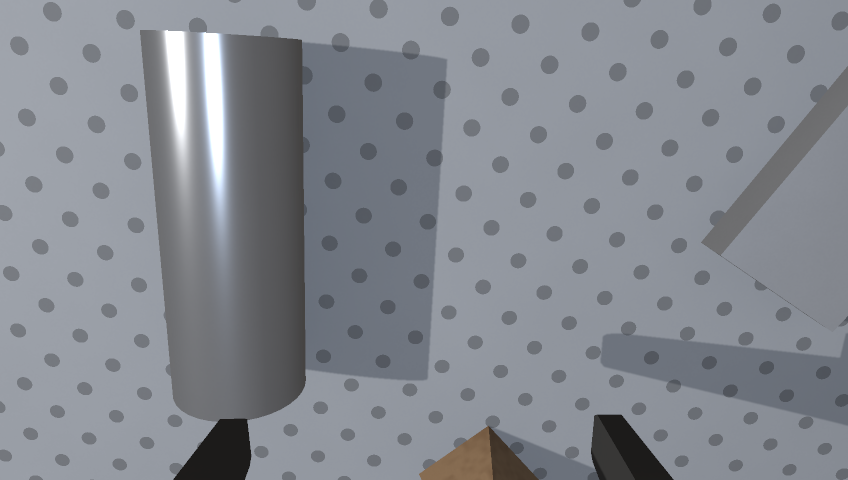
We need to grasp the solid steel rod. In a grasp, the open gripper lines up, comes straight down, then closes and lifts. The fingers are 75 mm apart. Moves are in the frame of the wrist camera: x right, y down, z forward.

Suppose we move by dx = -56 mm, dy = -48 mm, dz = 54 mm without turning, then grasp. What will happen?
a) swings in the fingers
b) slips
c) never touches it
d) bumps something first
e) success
e
